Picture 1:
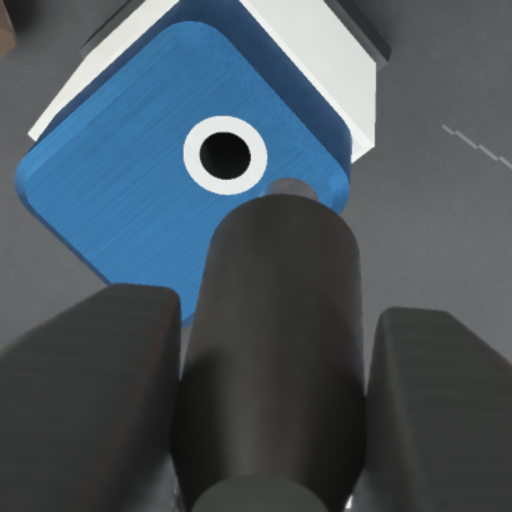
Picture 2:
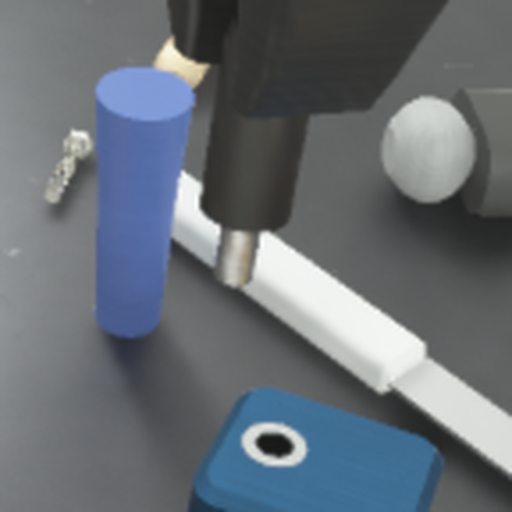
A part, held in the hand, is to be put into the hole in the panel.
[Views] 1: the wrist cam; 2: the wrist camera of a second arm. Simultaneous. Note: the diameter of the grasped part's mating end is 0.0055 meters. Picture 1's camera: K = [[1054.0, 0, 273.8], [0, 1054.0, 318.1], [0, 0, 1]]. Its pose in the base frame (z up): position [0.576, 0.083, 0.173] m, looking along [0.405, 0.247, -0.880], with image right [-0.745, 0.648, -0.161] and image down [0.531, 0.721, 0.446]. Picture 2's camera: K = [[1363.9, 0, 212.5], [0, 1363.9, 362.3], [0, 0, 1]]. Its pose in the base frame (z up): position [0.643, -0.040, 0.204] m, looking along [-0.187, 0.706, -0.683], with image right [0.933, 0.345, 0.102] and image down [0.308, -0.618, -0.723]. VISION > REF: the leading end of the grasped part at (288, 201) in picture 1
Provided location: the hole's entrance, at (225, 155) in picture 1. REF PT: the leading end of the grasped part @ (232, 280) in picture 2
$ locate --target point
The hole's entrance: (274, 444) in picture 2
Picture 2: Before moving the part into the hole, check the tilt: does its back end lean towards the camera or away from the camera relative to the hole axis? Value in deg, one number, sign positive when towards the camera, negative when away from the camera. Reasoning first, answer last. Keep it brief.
If it were straight, the part would be seen about 57° from end-on
It's seen about 59° from end-on
Its back end leans 59 - 57 = 2° away from the camera, so its leading end points towards the camera
Final answer: -2
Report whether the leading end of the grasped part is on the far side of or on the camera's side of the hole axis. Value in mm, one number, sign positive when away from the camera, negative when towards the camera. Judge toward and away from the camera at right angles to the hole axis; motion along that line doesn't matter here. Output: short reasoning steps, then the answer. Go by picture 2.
Picture 2: leading end at (232, 280), hole at (274, 444)
Picture 1: leading end at (288, 201), hole at (225, 155)
Let g be the gap along the axis, d the offset away from picture 2's camera, and s the offset to the right in picture 2
s ≈ -10.4 mm
In picture 2 it looks 20.7 mm out along the axis: 0.77 g + 0.64 d + 0.02 s = 20.7
In picture 1 it looks 6.6 mm across the axis (right is positive): 0.95 d - 0.32 s = 6.6
Solving: g = 24.3 mm, d = 3.4 mm
Final answer: +3.4
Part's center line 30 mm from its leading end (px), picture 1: (271, 408)
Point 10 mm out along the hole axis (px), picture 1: (212, 193)
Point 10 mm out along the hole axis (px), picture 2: (286, 391)
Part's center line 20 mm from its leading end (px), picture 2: (255, 148)
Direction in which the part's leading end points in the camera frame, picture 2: [-0.14, 0.81, 0.57]
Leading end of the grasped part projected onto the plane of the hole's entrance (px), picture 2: (208, 416)
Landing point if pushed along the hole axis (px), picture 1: (306, 105)
